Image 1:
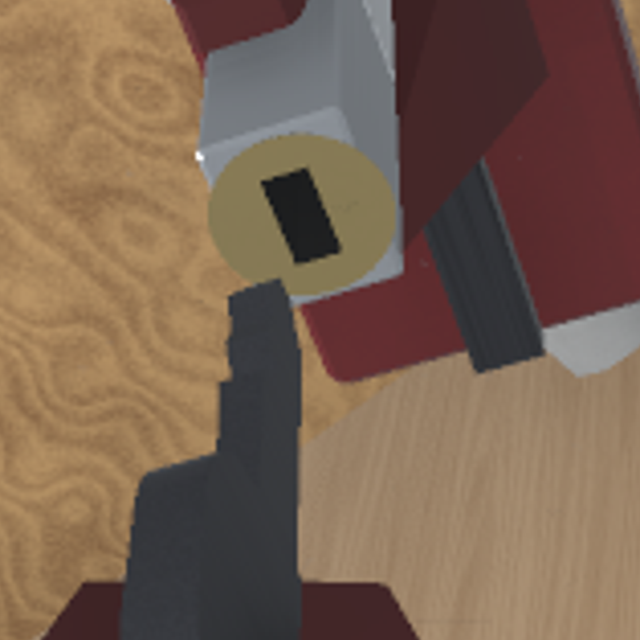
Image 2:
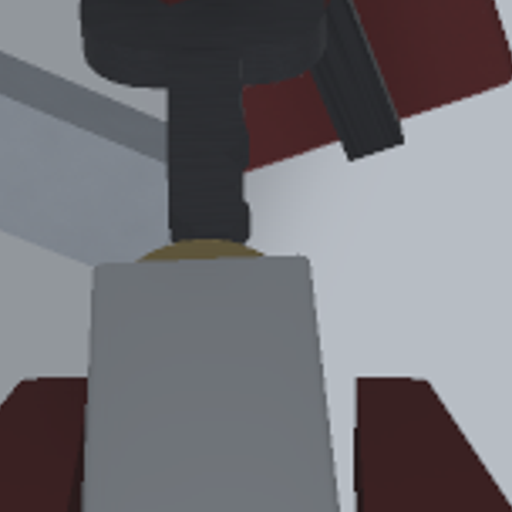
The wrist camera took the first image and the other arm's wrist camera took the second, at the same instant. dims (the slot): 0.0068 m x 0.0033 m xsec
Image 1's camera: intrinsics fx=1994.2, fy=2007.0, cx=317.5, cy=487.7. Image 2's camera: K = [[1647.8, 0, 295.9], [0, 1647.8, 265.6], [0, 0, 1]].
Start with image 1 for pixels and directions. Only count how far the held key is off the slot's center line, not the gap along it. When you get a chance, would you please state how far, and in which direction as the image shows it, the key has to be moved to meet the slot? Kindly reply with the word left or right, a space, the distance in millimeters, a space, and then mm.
right 2.1 mm

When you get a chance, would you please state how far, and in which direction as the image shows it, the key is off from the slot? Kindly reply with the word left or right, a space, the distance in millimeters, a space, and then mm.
left 2.1 mm
